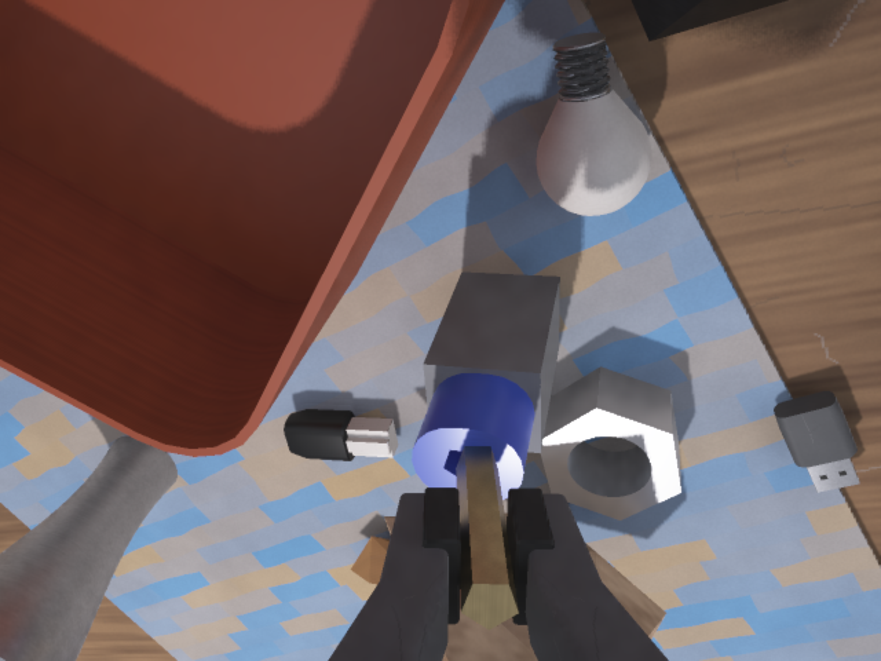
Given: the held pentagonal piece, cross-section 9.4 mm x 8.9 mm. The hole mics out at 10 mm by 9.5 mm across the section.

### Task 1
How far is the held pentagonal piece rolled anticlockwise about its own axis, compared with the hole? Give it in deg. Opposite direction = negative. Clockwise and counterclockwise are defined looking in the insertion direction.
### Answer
-3
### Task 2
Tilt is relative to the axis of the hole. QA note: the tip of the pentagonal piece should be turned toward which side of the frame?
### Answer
Right
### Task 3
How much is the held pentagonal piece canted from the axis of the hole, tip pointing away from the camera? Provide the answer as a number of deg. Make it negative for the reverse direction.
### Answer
+18
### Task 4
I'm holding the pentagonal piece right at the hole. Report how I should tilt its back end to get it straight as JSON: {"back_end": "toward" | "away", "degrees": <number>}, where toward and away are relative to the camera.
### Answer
{"back_end": "away", "degrees": 18}
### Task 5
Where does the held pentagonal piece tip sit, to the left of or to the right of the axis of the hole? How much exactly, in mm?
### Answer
2.6 mm right
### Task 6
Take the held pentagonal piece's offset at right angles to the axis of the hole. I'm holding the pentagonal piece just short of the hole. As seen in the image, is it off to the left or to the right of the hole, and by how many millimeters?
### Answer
To the right, 2.6 mm
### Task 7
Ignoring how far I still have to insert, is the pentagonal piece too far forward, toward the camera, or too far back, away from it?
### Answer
It's too far forward.
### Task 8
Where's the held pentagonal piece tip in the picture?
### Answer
[477, 462]
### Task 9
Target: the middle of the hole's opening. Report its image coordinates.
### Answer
[464, 465]
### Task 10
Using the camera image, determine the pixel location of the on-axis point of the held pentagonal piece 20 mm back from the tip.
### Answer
[481, 511]
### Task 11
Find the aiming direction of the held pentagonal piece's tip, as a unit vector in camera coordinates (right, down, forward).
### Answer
[0.00, -0.32, 0.95]
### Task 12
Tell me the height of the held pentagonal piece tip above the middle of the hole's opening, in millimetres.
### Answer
1.8
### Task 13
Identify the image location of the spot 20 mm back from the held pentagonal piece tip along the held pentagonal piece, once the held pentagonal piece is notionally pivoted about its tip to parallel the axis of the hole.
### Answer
[458, 531]
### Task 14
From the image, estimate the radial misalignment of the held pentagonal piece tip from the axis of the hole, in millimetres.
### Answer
4.6
